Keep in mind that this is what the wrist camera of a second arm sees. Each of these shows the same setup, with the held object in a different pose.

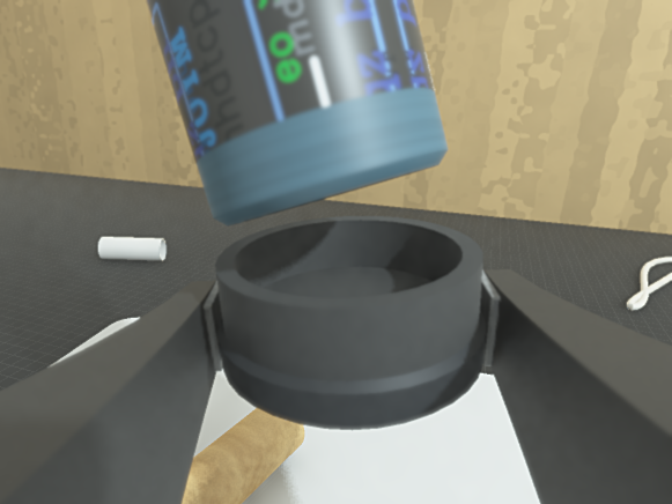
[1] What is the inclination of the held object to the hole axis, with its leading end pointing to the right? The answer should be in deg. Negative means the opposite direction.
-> +13

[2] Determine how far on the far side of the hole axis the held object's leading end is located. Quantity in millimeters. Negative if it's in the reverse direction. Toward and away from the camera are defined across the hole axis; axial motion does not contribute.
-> -7.4

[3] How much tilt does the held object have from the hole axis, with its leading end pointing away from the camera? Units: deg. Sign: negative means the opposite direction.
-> -13
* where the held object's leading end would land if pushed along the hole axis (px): [334, 264]

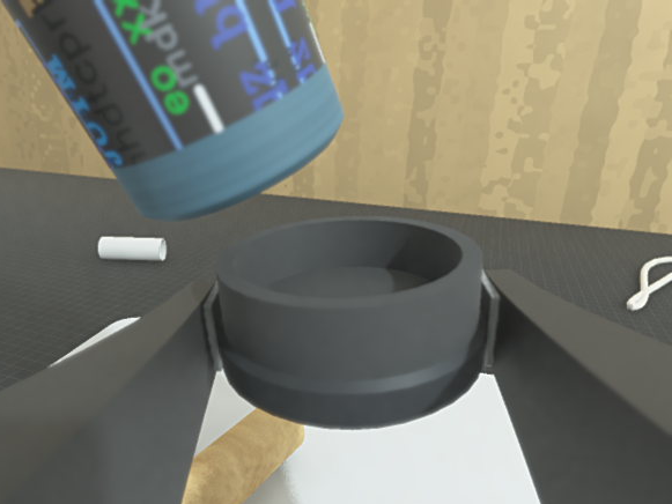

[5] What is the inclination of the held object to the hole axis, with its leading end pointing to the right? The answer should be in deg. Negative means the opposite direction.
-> +19

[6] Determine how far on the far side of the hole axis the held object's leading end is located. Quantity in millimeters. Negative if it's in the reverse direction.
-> +0.9

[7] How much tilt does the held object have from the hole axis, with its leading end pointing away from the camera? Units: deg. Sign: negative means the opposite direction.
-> +9
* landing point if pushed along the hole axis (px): [253, 256]

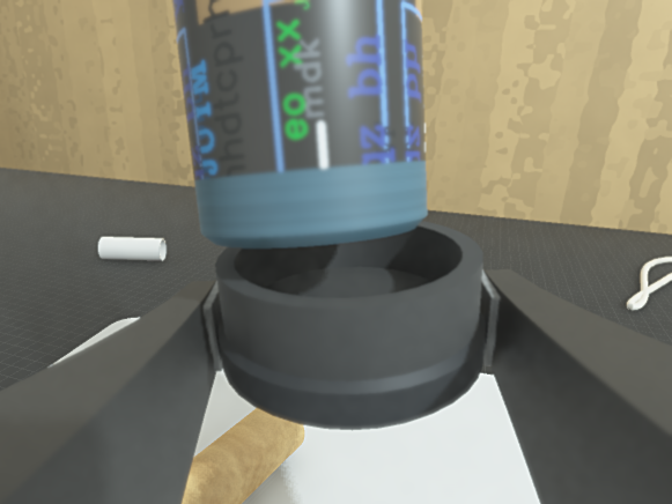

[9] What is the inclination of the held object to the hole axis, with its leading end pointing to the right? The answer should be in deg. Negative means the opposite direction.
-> +1

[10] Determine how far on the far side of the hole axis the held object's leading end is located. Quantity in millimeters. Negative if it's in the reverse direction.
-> -4.1

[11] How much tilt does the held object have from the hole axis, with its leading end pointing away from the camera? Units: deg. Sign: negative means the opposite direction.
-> -11
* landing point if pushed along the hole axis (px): [315, 259]

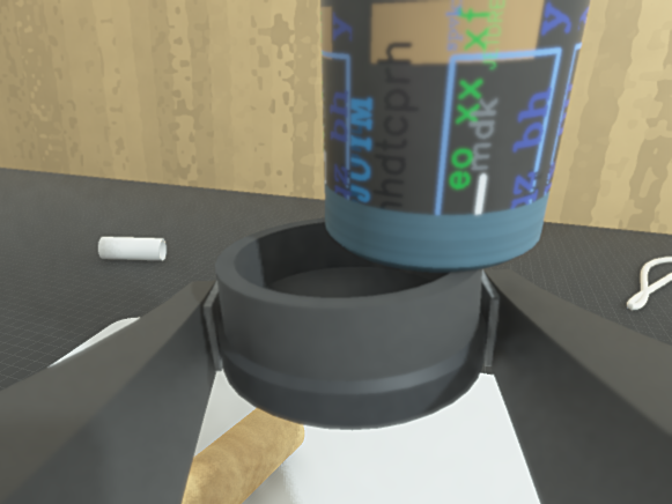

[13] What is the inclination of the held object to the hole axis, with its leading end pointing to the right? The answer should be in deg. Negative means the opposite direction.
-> -3

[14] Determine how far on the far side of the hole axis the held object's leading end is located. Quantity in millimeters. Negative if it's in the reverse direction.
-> +6.7

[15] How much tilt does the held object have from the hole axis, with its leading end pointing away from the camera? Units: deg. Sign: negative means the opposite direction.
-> +6
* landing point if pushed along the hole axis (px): [427, 239]
